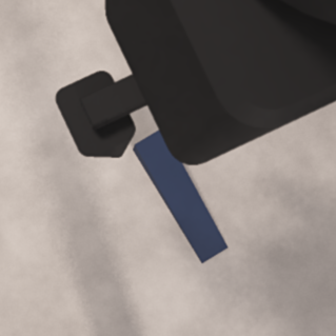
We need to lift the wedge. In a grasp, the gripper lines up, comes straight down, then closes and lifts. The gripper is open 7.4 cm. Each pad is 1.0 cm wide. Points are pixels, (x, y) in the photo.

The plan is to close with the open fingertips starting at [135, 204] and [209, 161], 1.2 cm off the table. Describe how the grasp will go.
It's held firmly, and lifts cleanly.
